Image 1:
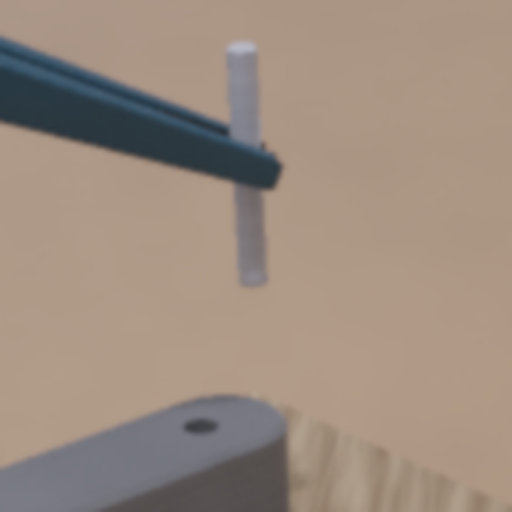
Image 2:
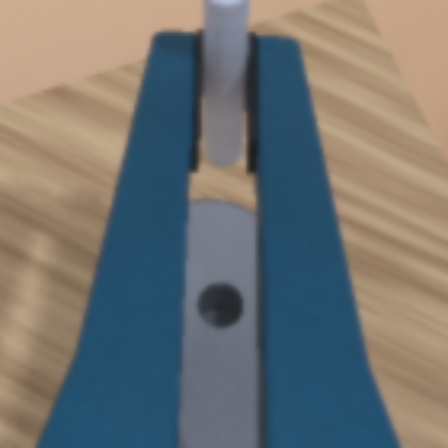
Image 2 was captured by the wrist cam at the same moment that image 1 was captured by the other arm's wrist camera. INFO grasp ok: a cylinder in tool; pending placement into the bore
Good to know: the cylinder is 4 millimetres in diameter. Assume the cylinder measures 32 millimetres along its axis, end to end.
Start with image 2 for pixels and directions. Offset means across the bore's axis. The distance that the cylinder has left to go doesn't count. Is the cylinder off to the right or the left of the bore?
It's off to the left.
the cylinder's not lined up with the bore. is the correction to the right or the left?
to the right
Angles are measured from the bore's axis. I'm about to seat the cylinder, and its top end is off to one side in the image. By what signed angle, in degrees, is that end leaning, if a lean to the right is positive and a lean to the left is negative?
-2°
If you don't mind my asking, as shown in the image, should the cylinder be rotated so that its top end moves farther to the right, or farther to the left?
Its top end should move 2° farther to the right.
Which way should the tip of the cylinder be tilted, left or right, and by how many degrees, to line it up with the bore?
Left, 2 degrees
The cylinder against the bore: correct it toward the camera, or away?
toward the camera
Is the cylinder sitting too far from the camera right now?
Yes
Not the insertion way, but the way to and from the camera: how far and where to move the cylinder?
8.6 mm closer to the camera
